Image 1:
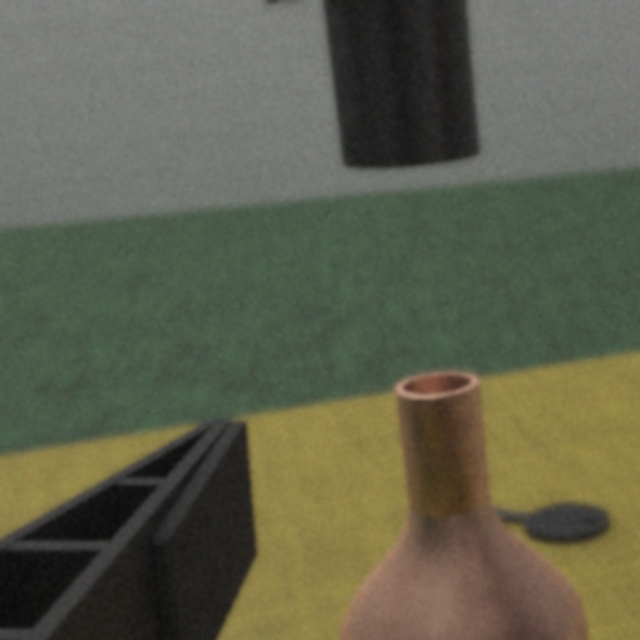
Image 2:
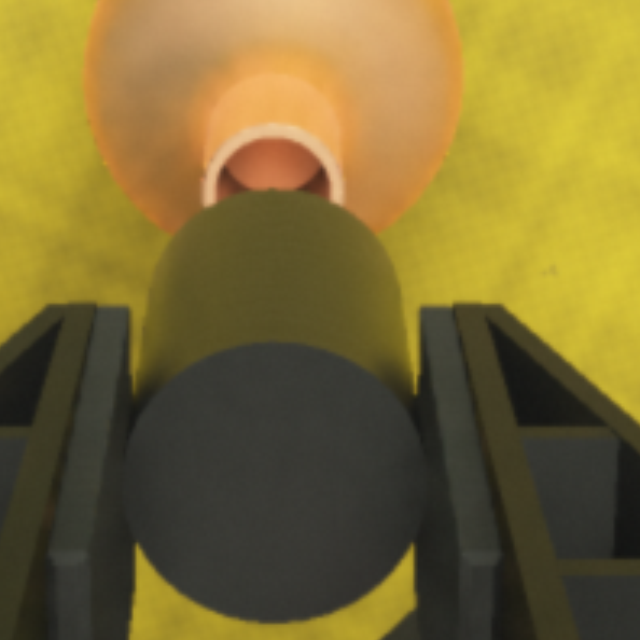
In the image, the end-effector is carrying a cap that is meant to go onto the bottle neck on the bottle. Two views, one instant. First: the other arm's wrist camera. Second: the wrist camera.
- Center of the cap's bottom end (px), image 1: (412, 159)
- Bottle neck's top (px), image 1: (437, 384)
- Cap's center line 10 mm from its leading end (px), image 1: (402, 70)
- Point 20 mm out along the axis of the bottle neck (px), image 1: (419, 222)
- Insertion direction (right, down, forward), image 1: [0.08, 0.94, 0.32]
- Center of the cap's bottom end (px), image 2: (274, 309)
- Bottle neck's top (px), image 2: (273, 193)
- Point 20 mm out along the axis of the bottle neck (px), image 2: (273, 278)
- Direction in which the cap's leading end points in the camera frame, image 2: [0.00, -0.33, 0.94]
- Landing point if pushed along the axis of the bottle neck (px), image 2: (274, 188)
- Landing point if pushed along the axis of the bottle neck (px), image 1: (435, 383)

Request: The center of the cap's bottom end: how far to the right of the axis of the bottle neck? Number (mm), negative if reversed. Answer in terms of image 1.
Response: 0
